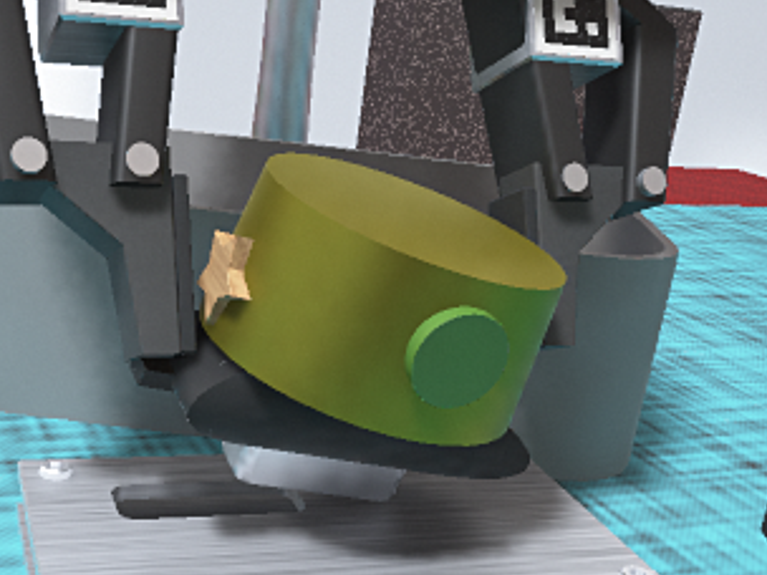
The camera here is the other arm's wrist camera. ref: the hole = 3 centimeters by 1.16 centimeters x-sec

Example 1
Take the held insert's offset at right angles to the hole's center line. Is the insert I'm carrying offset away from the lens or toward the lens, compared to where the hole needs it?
It's offset away from the lens.

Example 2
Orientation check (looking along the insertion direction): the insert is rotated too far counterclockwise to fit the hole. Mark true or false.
True

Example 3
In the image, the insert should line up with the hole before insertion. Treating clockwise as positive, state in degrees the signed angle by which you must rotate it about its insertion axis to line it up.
+3°

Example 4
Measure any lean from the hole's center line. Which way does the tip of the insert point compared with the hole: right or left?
Left

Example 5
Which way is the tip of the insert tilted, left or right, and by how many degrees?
Left, 14 degrees

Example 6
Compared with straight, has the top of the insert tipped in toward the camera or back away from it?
It has tipped 3 degrees in toward the camera.

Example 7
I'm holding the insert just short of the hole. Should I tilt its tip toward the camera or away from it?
Toward the camera.

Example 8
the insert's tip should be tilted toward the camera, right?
yes

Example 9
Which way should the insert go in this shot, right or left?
It should go left.
